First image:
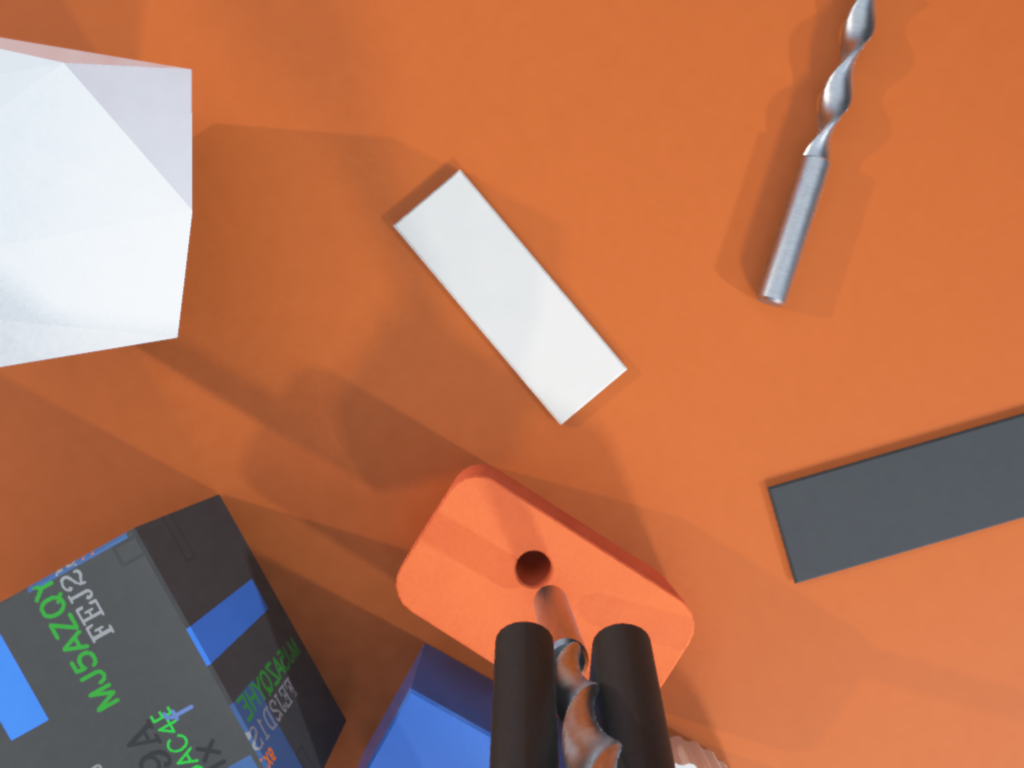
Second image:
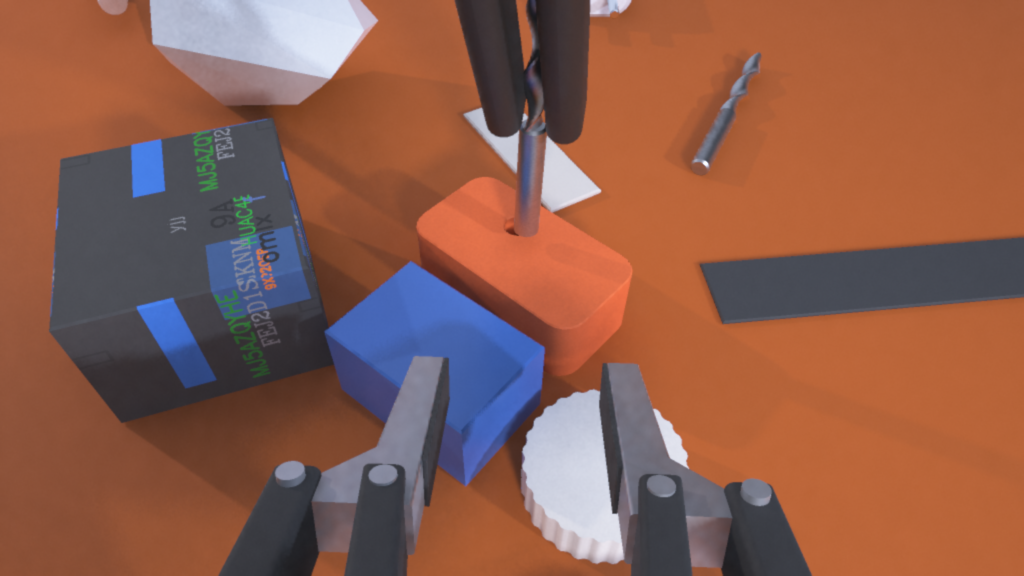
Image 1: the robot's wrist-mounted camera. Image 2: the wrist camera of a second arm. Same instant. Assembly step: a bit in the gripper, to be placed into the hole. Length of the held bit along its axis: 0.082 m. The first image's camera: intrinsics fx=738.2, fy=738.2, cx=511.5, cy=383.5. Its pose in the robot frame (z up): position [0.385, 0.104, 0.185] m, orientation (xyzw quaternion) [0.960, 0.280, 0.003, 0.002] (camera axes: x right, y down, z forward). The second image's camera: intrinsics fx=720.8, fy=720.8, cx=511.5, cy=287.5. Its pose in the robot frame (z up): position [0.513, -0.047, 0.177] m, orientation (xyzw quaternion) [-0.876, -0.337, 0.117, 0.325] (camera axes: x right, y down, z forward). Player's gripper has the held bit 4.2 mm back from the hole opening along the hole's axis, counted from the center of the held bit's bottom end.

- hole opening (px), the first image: (533, 568)
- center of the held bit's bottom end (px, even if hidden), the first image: (550, 601)
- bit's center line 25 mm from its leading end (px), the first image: (560, 638)
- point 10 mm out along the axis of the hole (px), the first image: (535, 581)
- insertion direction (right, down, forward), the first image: [-0.01, -0.01, 1.00]
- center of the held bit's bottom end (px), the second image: (526, 230)
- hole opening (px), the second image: (517, 225)
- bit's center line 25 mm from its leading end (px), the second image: (530, 162)
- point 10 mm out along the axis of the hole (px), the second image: (518, 200)
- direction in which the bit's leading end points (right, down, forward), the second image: [-0.04, 0.67, 0.74]
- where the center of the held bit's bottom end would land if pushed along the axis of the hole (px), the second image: (525, 240)
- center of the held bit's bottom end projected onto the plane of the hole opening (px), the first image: (549, 595)

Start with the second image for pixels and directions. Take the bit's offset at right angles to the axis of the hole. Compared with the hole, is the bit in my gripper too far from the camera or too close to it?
It's too close to the camera.

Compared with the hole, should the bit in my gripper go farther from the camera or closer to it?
It should go farther from the camera.

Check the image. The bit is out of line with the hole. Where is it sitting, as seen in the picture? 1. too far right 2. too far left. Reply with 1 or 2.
1

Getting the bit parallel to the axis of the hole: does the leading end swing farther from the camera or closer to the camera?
farther

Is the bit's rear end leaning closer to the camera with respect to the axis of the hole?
no

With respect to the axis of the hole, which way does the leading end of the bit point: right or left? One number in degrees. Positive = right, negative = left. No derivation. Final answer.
-1

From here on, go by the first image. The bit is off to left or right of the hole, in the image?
Right

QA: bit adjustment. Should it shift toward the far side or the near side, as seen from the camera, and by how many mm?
Near side, 6 mm

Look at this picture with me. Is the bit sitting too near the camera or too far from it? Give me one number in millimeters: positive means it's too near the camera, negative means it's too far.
-6 mm
